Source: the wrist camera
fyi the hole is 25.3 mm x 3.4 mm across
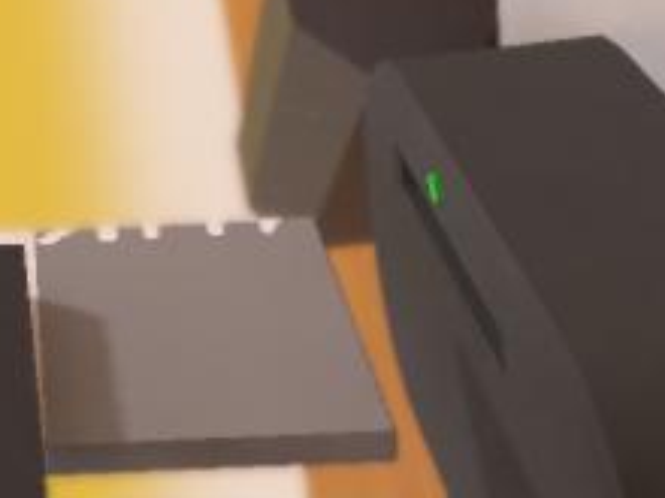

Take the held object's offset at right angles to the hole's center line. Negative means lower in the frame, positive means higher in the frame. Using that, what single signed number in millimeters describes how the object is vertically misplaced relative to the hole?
-4.0 mm

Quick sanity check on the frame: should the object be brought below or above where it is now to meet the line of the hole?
Above

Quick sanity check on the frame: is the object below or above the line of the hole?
Below

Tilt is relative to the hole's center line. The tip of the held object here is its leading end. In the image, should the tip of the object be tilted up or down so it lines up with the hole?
up

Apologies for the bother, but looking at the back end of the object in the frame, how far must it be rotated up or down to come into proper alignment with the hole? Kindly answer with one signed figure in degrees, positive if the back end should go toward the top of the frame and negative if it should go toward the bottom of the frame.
-4°

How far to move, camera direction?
7.7 mm away from the camera.
